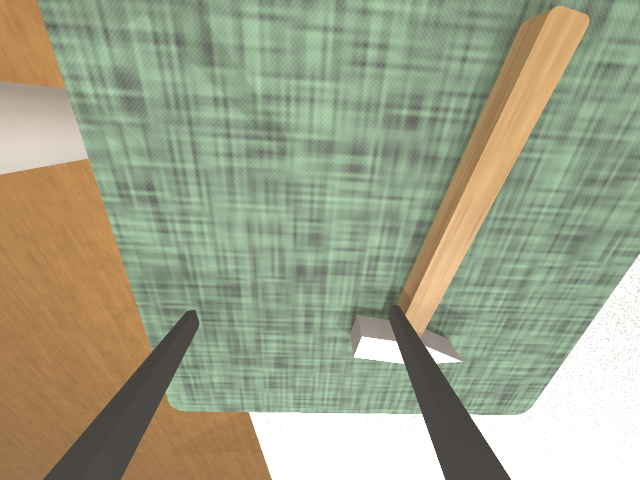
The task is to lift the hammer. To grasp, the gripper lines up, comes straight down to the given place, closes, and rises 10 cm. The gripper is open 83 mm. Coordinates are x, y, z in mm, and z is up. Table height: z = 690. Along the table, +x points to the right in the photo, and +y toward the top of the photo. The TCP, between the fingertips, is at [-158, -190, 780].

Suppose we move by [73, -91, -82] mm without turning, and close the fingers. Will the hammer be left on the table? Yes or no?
No
